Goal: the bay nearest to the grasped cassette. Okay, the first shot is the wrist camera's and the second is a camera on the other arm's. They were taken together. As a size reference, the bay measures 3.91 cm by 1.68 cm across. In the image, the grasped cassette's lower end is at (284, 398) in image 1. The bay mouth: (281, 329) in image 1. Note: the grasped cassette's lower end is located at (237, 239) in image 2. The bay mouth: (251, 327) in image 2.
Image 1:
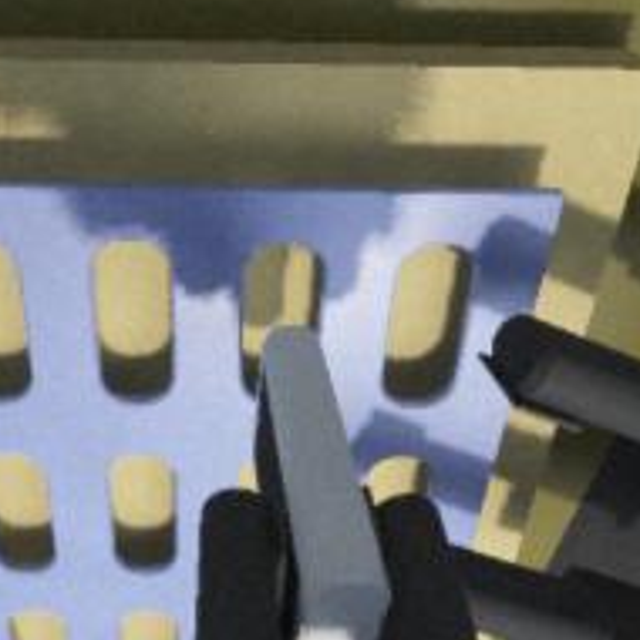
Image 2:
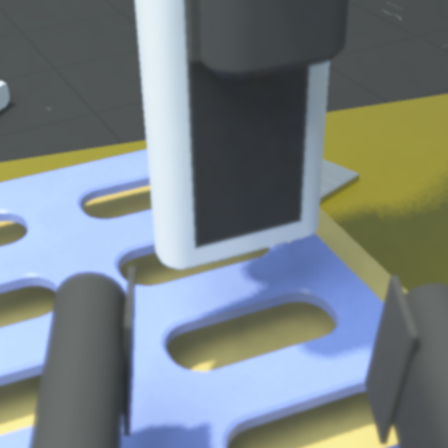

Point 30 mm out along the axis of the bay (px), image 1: (291, 402)
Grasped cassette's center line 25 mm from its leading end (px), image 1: (299, 474)
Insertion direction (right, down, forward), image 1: [-0.01, -0.62, 0.79]
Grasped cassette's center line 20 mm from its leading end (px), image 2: (237, 153)
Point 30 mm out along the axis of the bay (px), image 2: (253, 210)
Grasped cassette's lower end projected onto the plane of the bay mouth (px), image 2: (237, 329)
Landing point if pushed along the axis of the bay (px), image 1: (277, 342)
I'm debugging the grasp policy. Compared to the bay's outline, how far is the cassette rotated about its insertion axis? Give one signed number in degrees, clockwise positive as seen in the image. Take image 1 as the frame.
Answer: 2°
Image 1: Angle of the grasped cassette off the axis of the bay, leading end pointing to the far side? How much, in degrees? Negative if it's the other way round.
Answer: -2
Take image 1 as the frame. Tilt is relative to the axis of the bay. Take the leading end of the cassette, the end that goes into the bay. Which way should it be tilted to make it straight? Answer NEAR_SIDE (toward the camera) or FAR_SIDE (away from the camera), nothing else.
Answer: FAR_SIDE
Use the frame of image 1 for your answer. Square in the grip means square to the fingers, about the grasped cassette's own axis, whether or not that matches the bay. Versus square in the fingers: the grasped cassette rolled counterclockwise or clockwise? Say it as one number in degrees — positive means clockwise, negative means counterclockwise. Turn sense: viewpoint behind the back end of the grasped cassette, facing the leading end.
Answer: 1
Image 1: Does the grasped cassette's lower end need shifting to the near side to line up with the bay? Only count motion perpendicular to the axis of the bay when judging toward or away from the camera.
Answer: Yes
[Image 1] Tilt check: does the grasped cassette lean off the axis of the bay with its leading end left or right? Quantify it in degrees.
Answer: Left, 2 degrees
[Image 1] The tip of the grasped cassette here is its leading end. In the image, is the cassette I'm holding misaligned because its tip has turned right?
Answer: No
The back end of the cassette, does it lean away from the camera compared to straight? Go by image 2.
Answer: No
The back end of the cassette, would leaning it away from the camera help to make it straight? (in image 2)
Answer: Yes
